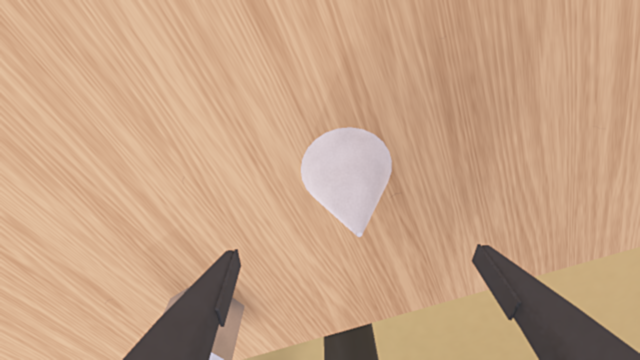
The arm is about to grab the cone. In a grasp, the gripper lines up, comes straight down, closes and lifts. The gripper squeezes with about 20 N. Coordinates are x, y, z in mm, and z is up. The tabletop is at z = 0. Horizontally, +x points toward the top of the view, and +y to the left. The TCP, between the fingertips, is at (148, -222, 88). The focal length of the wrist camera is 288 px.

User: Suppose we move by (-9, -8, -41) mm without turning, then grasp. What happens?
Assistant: It's held firmly, and lifts cleanly.
